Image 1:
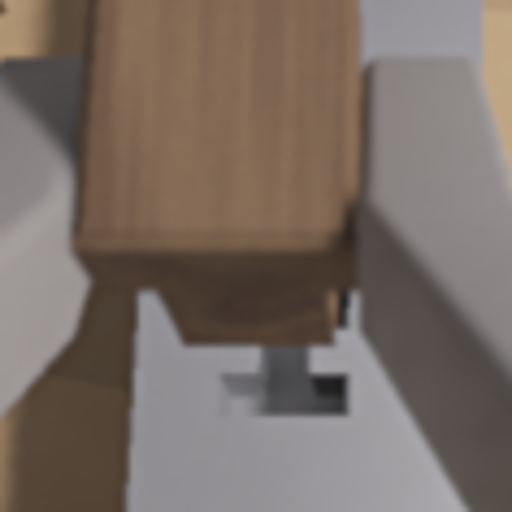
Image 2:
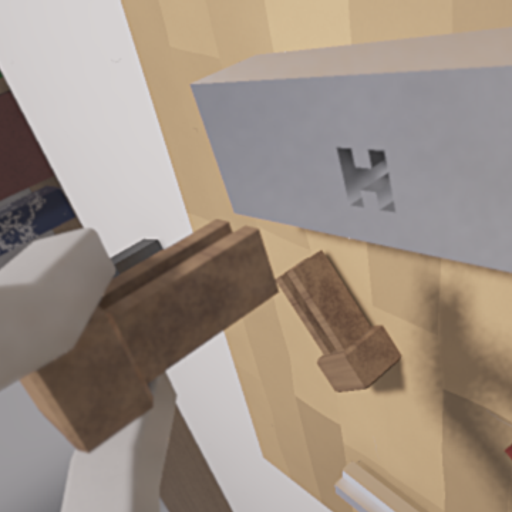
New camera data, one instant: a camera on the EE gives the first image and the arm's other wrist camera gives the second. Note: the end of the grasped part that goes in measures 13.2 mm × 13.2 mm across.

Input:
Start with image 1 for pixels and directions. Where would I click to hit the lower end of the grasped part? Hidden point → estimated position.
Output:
(262, 272)
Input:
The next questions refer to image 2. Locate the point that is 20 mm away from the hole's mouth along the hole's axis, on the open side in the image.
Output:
(299, 222)
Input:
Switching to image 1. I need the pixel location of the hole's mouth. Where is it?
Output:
(285, 351)
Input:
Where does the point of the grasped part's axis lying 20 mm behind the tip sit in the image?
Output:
(245, 210)
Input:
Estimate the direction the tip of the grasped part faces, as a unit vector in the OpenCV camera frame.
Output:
[-0.01, 0.39, 0.92]
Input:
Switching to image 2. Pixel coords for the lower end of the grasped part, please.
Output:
(247, 255)
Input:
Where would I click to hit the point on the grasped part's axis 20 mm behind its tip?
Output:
(161, 309)
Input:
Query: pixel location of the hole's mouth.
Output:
(365, 179)
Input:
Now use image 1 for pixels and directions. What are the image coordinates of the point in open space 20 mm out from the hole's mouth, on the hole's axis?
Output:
(272, 309)
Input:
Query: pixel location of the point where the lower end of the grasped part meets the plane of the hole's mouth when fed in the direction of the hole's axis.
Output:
(285, 349)
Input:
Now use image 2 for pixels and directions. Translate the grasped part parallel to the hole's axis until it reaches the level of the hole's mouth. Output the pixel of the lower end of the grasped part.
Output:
(365, 179)
